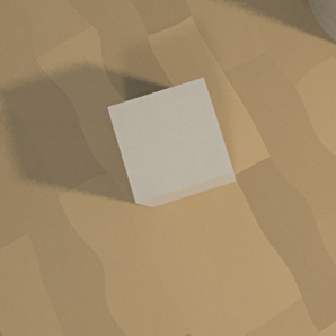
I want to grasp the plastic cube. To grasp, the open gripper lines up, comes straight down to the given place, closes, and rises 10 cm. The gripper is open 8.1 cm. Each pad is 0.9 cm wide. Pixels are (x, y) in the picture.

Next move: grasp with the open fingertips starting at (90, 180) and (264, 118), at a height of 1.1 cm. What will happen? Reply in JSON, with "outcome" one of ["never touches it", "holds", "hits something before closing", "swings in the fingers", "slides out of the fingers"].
{"outcome": "holds"}
